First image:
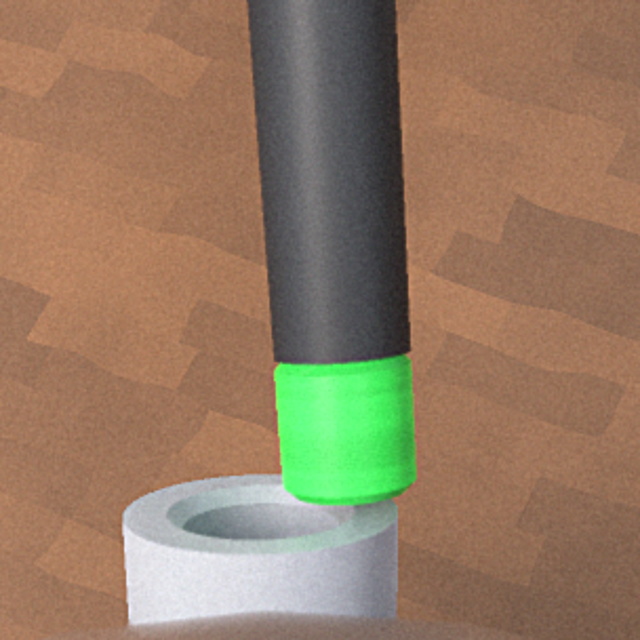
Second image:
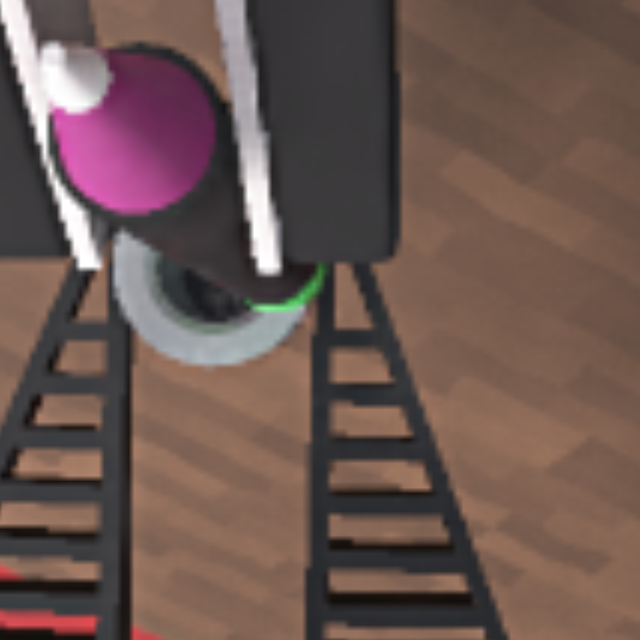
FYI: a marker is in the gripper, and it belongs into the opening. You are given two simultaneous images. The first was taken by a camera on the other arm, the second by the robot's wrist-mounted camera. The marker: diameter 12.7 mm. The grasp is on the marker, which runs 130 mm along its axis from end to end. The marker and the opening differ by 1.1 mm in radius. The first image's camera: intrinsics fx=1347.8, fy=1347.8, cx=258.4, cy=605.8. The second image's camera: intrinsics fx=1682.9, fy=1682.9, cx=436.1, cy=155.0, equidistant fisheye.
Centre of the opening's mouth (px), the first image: (260, 510)
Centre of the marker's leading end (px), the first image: (350, 491)
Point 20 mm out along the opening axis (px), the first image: (254, 298)
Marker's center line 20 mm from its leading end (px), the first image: (337, 277)
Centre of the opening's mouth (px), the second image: (212, 266)
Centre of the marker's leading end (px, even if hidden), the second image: (277, 263)
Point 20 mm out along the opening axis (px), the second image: (198, 261)
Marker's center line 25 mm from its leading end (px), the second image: (257, 244)
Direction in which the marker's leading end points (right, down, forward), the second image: [0.00, 0.15, 0.99]
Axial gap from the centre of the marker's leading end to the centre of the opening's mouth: 2 mm
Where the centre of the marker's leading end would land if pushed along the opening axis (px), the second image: (278, 263)
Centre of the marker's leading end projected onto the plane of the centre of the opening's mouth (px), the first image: (350, 506)

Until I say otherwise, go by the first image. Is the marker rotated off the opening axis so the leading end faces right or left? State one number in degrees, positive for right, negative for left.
3

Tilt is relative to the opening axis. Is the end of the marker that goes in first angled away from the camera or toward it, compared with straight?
toward

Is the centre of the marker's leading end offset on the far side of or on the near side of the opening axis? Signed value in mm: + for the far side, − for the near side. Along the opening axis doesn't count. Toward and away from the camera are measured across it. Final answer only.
1

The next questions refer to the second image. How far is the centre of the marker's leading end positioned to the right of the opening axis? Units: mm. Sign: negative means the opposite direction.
9
